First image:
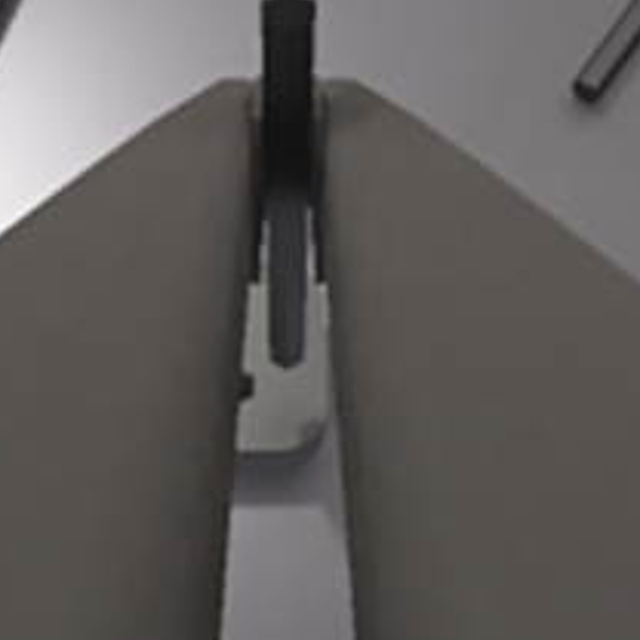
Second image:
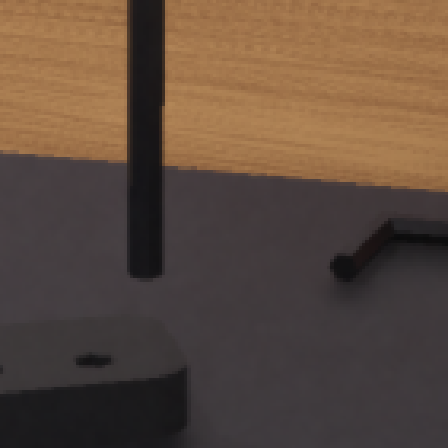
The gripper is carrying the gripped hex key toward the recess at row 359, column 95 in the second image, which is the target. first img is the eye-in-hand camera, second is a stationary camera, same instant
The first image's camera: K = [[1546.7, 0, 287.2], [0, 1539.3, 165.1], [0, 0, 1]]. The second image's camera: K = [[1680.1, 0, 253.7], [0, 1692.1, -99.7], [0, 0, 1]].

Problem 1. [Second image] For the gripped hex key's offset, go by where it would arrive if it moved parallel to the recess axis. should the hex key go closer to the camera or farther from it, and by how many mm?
closer to the camera, 0.9 mm
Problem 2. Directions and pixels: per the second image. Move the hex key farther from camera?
No
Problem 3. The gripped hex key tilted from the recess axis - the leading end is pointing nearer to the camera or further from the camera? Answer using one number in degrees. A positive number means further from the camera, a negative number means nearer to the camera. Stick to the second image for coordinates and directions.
3.2
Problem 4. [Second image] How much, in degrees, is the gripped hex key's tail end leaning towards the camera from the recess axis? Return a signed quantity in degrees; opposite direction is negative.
3.2
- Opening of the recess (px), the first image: [234, 385]
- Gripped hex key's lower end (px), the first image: [286, 352]
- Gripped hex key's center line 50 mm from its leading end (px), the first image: [287, 156]
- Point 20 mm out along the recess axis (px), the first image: [229, 316]
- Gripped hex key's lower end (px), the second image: [145, 274]
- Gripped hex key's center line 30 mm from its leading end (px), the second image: [146, 48]
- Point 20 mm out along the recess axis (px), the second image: [93, 207]
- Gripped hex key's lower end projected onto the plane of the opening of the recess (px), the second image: [146, 355]
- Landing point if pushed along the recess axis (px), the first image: [286, 387]
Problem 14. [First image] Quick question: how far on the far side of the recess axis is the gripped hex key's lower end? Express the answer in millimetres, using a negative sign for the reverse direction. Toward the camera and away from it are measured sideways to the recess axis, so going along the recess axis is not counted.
-0.6
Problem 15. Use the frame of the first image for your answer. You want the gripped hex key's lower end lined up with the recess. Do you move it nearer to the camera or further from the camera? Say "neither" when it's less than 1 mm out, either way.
neither
